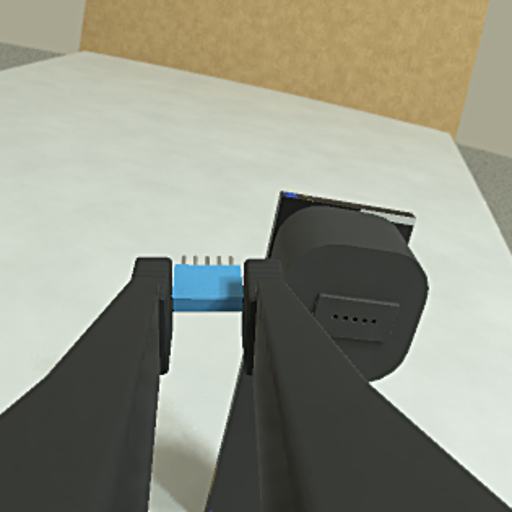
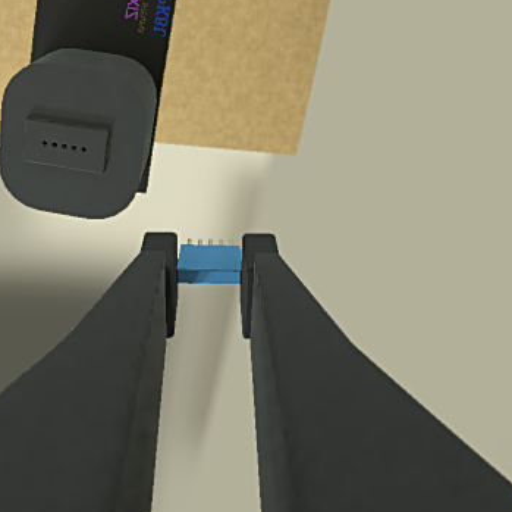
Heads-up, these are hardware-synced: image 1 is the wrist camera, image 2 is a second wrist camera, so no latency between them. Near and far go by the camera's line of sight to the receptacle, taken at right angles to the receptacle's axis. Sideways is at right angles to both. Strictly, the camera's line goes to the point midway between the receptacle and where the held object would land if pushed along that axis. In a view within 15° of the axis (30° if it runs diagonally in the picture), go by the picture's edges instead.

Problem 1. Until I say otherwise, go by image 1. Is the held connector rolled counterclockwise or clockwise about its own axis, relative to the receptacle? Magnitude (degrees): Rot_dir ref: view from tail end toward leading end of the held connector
counterclockwise, 9°
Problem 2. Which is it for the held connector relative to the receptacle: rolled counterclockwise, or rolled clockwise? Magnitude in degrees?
counterclockwise, 9°
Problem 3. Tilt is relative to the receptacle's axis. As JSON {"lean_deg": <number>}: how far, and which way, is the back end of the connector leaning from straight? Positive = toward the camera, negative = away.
{"lean_deg": -3}
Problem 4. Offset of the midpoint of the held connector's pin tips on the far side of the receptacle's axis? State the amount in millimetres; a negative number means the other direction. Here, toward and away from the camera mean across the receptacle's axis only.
-29.1
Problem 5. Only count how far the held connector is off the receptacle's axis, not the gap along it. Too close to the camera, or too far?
Too close.
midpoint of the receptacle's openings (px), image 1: (354, 319)
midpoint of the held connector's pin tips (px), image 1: (207, 257)
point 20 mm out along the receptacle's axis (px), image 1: (371, 366)
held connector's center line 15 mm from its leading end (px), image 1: (207, 294)
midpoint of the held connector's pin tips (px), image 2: (210, 240)
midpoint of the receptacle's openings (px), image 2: (64, 146)
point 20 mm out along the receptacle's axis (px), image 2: (42, 174)
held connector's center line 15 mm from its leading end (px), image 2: (209, 268)
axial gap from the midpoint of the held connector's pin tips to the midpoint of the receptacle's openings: 8.1 mm
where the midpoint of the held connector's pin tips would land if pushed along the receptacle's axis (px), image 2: (210, 226)
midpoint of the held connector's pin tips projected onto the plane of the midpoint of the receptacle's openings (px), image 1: (207, 242)
